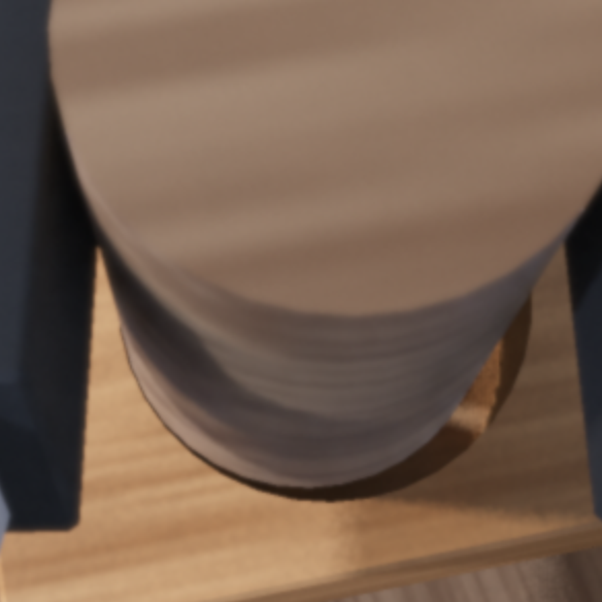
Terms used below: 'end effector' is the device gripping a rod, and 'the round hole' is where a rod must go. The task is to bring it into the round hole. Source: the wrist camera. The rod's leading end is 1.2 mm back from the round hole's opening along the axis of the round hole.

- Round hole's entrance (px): (325, 291)
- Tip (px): (304, 302)
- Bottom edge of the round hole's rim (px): (326, 502)
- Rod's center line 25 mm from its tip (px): (317, 217)
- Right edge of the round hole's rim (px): (531, 292)
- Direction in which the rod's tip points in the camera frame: [-0.02, 0.34, 0.94]
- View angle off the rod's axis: 14 deg
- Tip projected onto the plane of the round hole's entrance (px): (304, 305)
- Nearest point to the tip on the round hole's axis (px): (325, 288)
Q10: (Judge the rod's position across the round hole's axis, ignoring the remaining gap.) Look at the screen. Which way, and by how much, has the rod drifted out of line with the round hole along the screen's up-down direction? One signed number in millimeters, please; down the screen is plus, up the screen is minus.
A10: +1 mm
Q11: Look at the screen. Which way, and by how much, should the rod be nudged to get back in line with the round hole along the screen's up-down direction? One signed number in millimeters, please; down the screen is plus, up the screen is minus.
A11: -1 mm
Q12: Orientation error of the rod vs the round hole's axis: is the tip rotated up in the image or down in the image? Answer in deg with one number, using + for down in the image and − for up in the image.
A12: 0
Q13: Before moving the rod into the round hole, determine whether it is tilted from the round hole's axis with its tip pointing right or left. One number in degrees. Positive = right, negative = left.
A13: 0
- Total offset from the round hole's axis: 2 mm
